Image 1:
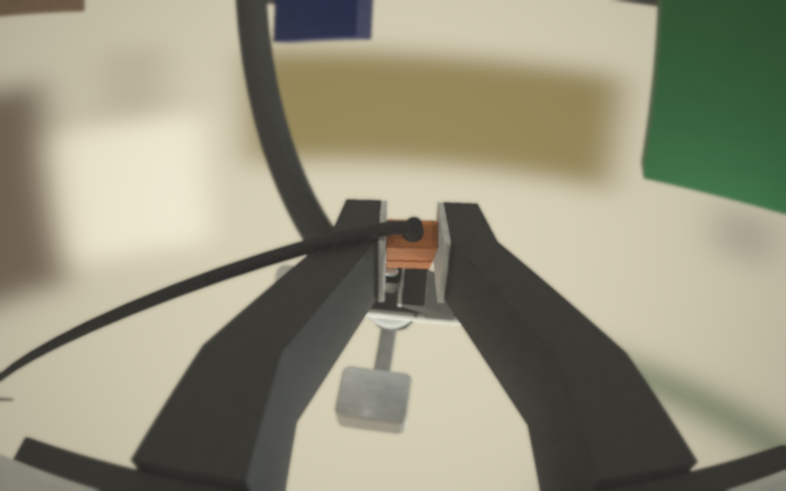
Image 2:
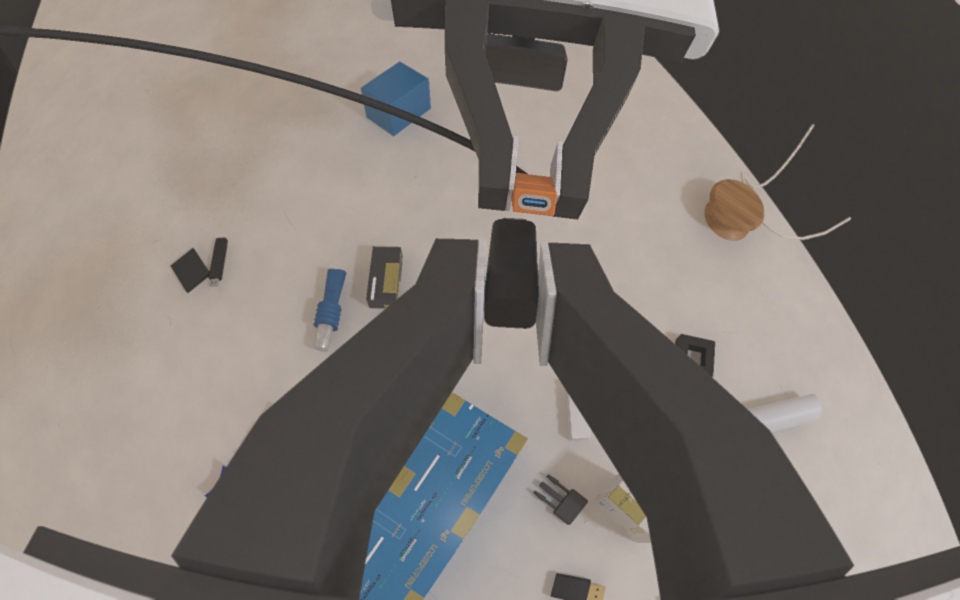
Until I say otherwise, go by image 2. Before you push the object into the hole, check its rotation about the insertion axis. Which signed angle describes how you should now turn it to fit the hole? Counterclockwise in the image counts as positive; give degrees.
-4°

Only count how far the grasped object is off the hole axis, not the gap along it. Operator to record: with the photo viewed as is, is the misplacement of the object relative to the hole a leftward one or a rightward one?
Leftward

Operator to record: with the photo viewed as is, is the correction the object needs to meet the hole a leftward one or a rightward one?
Rightward

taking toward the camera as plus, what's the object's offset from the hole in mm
+1.2 mm

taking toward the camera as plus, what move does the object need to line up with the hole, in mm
-1.2 mm

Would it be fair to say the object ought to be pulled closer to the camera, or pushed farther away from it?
pushed

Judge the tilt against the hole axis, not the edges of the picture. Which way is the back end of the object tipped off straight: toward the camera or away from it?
The back end is tipped away from the camera.

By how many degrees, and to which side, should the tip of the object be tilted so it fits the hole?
2° to the left

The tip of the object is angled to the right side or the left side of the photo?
It is angled to the right side.

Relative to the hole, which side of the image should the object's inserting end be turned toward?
Left
